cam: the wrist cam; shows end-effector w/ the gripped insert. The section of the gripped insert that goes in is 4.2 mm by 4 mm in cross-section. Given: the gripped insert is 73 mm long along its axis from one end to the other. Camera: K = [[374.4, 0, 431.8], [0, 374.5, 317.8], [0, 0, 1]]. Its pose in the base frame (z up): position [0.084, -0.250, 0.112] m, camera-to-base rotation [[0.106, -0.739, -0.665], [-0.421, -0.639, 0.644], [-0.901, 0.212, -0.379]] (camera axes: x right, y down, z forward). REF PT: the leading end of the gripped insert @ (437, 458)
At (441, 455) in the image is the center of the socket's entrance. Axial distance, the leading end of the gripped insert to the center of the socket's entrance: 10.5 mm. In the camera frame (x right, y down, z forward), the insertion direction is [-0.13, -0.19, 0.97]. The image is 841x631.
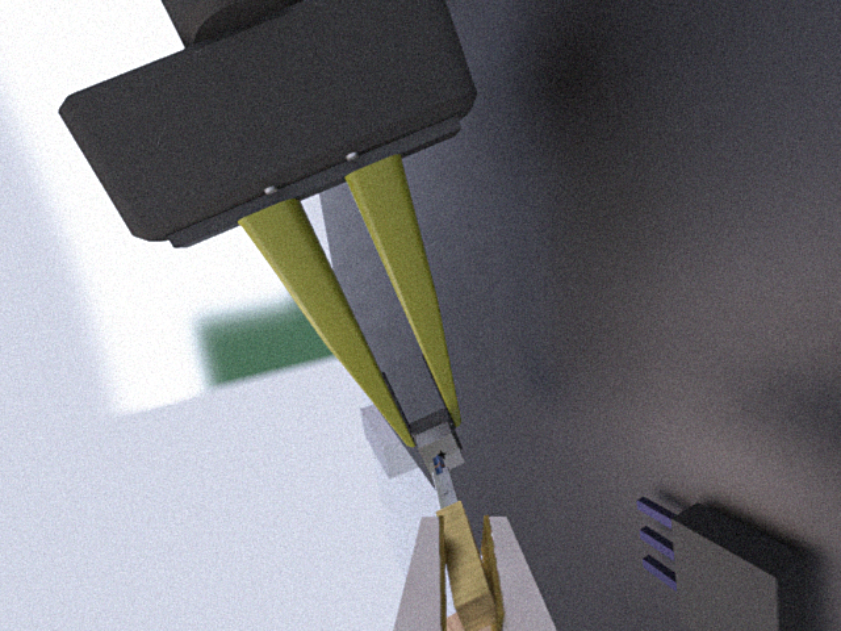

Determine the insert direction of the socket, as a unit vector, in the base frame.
[-0.52, 0.80, -0.30]
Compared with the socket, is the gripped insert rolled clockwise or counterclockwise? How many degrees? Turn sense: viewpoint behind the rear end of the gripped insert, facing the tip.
Unclear from this view: probably between 29° clockwise and 7° counterclockwise. I'd look again from closer, or from another side.
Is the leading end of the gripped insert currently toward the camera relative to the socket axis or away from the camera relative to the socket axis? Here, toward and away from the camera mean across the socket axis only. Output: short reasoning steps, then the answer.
Tip at (437, 458), socket at (441, 455)
Gap along the axis ≈ 10.5 mm
Pushed straight in, it lands at (434, 445)
Its miss has a component of 11.6 px toward the camera
Scale that way ≈ 2.02 px/mm
Offset = 11.6 / 2.02 = 5.7 mm
Final answer: toward
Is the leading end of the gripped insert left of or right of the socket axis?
left
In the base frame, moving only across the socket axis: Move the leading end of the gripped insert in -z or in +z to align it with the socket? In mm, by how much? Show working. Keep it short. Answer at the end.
Move right ≈ 2.0 mm, along [0.24, -0.19, -0.95]
Move away from the camera ≈ 5.8 mm, along [-0.82, -0.57, -0.09]
z: 2.0 × -0.95 + 5.8 × -0.09 = -2.4 mm
Final answer: -z, 2.4 mm
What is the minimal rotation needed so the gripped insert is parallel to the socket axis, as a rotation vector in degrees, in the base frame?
[1, -1, -4]
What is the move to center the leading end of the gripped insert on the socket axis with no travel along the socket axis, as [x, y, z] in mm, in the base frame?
[-4.2, -3.7, -2.4]
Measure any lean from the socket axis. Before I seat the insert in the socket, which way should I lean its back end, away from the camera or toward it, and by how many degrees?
Away from the camera, by 5 degrees.
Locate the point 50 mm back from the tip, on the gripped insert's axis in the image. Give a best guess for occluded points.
(459, 542)
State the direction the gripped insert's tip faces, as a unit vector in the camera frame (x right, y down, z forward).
[-0.11, -0.11, 0.99]
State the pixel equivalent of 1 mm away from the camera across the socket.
2.0
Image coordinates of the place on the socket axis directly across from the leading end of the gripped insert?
(445, 469)
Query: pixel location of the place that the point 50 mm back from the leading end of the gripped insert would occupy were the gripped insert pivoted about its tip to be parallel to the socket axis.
(461, 554)
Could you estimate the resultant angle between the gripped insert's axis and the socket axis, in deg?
5°
